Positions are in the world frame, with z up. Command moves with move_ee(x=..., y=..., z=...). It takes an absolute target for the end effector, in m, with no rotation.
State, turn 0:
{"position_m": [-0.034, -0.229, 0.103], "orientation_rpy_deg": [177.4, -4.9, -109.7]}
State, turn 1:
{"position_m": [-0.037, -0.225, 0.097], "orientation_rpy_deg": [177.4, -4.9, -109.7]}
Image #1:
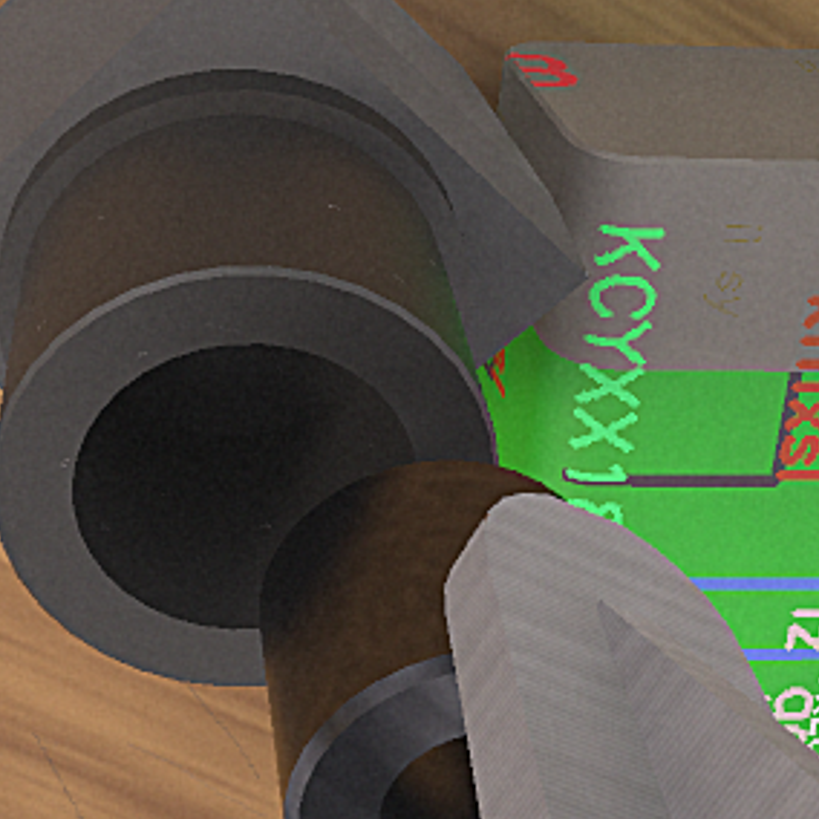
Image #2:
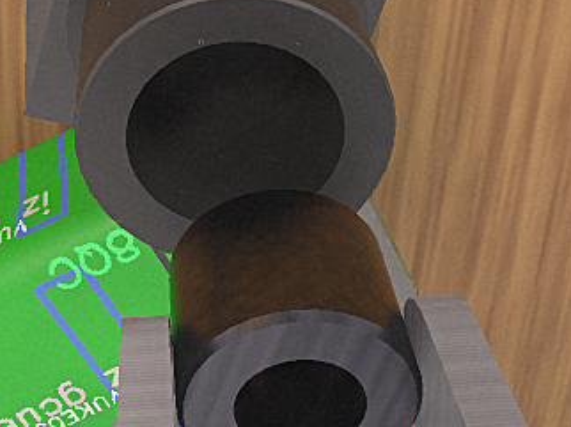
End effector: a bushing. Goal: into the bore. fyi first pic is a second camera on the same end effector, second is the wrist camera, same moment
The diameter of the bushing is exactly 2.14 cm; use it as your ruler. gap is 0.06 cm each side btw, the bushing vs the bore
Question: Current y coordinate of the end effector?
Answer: -0.225 m
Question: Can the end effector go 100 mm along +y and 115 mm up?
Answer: move_ee(x=-0.037, y=-0.125, z=0.212)
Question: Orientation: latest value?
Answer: [177.4, -4.9, -109.7]
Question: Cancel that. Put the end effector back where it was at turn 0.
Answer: move_ee(x=-0.034, y=-0.229, z=0.103)
